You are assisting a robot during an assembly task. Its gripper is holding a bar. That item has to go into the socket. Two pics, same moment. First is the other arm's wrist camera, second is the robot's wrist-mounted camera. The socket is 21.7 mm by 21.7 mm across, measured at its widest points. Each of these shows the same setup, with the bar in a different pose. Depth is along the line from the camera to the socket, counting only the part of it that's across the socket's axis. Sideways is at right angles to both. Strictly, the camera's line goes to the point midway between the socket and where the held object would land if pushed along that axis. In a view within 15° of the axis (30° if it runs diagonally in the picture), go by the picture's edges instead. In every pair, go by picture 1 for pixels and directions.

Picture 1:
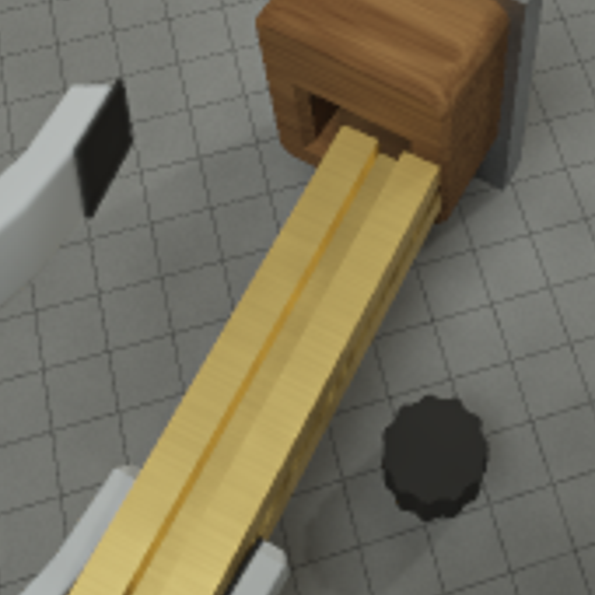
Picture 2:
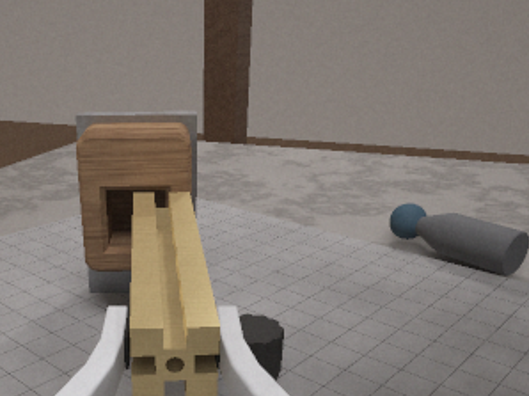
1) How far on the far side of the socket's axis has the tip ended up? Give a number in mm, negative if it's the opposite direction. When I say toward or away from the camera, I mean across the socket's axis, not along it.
-3.5
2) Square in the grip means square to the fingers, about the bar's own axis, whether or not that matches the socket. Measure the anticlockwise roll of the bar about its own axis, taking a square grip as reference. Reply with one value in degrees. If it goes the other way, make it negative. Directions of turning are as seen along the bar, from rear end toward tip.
0
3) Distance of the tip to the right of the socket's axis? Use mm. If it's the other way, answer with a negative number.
8.7

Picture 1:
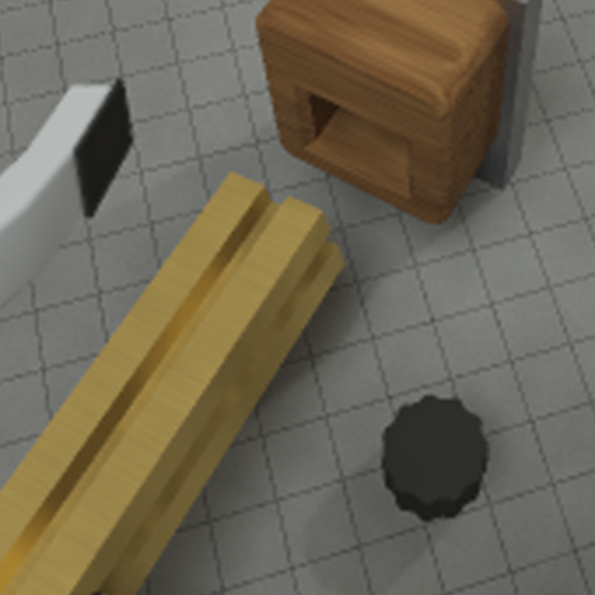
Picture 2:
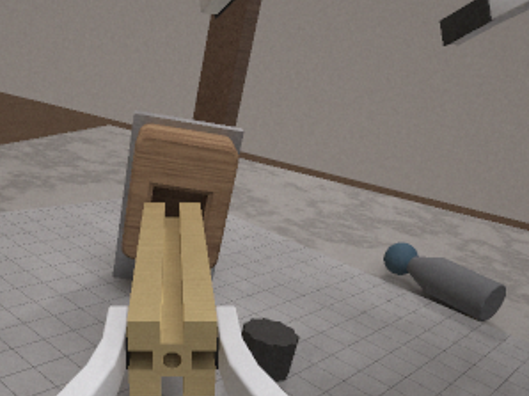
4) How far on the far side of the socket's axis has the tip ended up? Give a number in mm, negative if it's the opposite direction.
-1.4
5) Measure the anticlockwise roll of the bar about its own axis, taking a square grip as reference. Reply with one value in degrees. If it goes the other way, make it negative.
0
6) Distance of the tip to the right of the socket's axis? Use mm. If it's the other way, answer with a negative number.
-2.5

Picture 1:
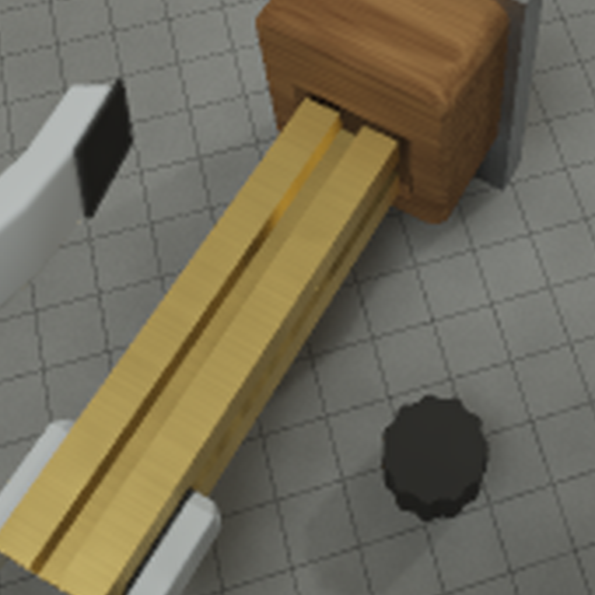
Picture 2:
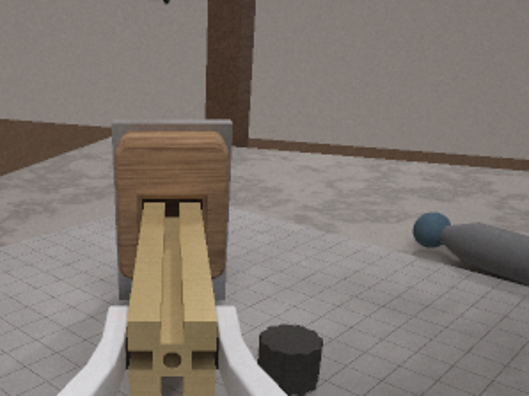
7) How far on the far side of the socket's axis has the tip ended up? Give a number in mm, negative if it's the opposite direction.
0.0
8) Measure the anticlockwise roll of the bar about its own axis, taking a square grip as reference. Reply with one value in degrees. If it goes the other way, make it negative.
0
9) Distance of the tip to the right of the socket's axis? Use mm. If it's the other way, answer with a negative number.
0.0

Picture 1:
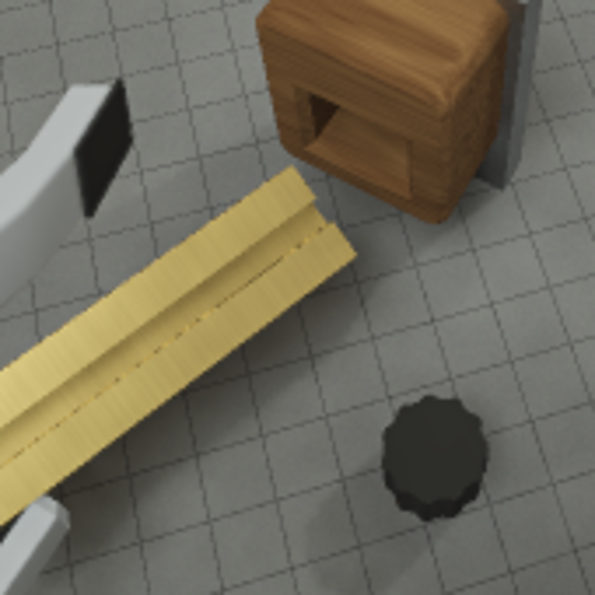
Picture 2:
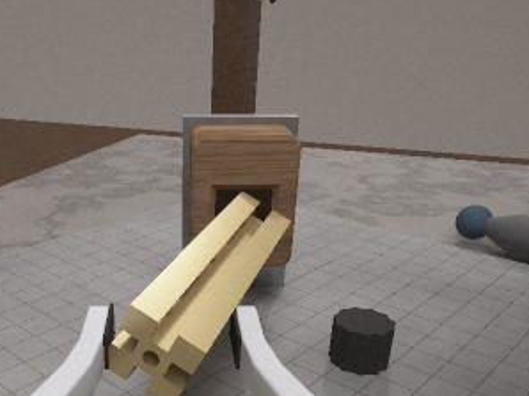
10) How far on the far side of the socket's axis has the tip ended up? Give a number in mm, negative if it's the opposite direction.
-1.7
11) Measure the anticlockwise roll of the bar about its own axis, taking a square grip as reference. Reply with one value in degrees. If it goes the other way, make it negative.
-26
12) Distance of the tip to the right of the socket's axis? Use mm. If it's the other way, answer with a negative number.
1.0
